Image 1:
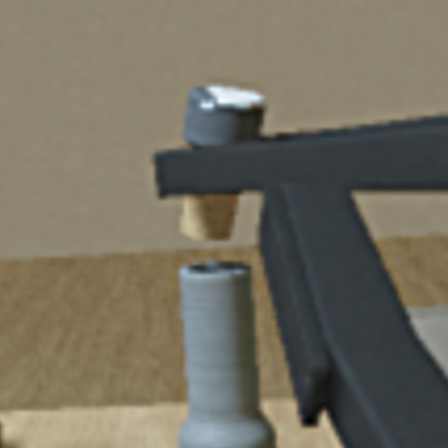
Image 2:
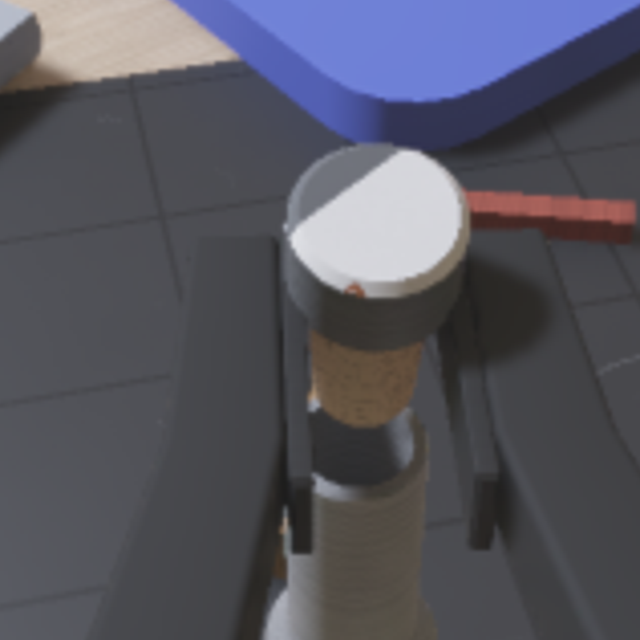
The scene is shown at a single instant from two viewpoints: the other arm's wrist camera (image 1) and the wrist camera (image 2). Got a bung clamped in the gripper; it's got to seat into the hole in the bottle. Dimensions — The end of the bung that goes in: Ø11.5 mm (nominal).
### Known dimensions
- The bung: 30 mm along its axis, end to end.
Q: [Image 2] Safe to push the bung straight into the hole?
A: Not yet. Tilt the bung's top 13.4° further from the camera, pivoting on its tip. Shift the bung 0.6 mm to the left and 2.2 mm nearer to the camera. Then push it straight in.
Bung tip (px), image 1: (206, 233)
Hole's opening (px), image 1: (215, 267)
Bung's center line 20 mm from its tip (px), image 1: (220, 142)
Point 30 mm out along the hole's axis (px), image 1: (206, 126)
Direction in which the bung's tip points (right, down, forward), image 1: [-0.12, 0.97, 0.21]
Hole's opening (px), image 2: (356, 441)
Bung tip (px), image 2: (363, 379)
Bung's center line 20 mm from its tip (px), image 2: (373, 276)
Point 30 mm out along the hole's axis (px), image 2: (360, 229)
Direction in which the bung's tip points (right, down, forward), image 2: [0.00, 0.57, 0.82]
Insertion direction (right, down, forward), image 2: [0.02, 0.74, 0.67]
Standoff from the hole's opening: 7.0 mm
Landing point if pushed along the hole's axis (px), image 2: (361, 424)
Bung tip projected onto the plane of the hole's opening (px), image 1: (208, 266)
